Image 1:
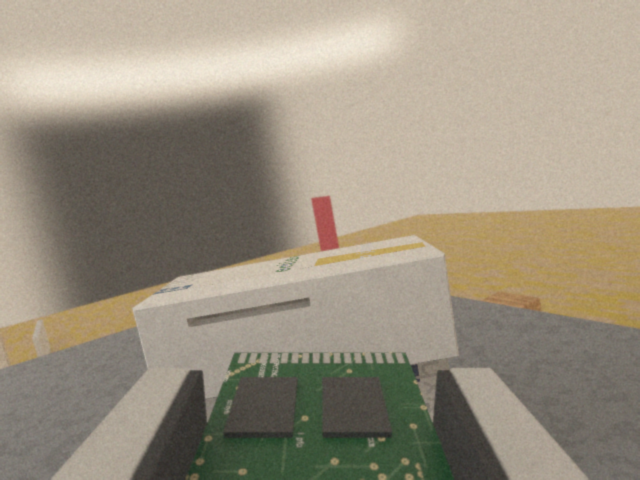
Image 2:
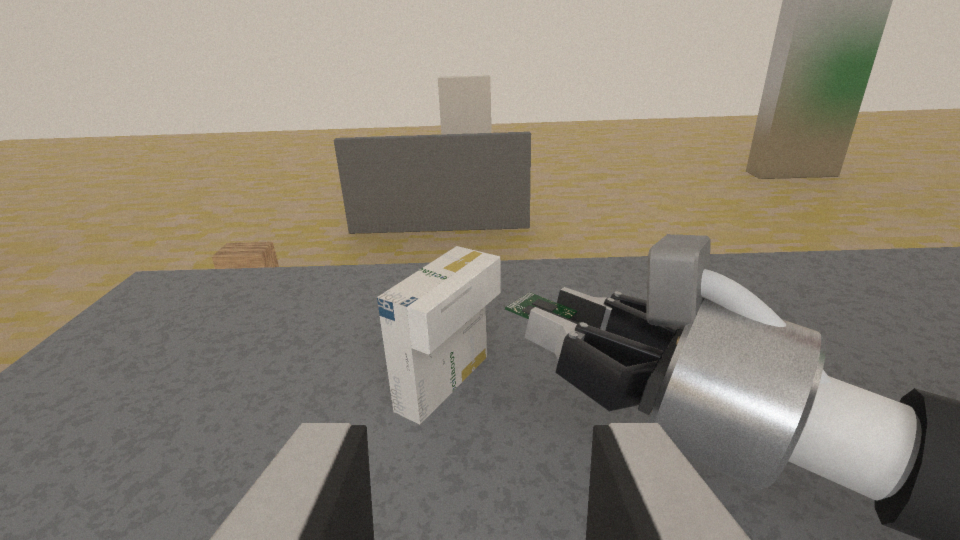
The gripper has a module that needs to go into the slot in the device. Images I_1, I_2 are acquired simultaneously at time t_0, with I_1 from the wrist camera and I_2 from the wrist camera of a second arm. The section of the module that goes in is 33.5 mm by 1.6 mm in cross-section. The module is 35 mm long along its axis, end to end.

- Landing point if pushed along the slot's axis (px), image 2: [474, 287]
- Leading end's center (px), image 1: [320, 355]
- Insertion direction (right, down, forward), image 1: [0.01, -0.14, 0.99]
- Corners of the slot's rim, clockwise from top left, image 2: [440, 309], [471, 285], [471, 289], [441, 313]
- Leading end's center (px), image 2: [517, 300]
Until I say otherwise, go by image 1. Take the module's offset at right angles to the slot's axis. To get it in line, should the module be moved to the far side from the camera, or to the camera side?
To the far side from the camera, 7.5 mm.
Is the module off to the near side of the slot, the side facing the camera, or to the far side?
near
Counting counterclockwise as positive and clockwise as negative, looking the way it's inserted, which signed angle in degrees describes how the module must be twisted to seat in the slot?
10°
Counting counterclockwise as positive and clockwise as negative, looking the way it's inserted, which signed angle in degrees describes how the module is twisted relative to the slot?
-10°
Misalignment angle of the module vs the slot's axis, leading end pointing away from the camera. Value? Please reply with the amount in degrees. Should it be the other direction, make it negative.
-6
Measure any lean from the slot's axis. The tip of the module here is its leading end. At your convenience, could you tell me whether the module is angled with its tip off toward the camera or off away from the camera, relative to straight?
Toward
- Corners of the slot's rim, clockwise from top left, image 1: [186, 318], [309, 297], [311, 306], [188, 327]
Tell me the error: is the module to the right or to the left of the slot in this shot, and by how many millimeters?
To the right, 18.5 millimeters
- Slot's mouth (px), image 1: [248, 312]
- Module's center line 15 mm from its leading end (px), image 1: [320, 404]
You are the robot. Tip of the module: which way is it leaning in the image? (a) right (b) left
b
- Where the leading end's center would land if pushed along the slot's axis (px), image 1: [320, 305]
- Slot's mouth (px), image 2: [456, 299]
